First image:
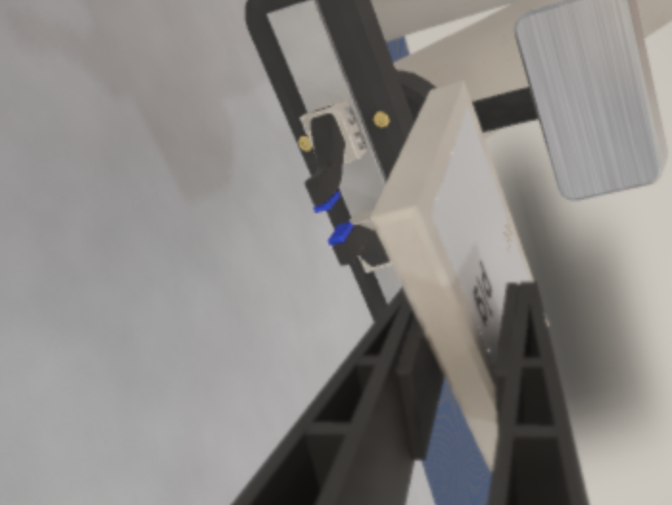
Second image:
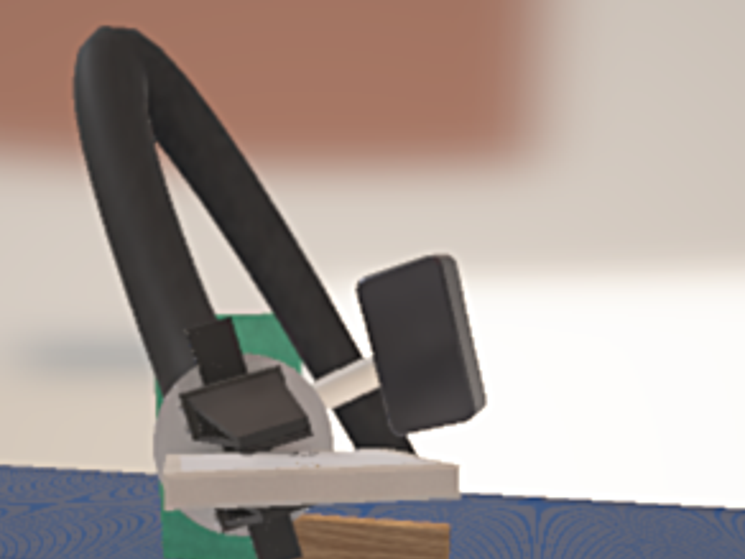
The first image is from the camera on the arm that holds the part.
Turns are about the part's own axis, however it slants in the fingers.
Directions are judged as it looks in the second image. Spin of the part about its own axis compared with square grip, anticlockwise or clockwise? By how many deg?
Clockwise, 15°
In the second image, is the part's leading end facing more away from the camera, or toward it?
Toward
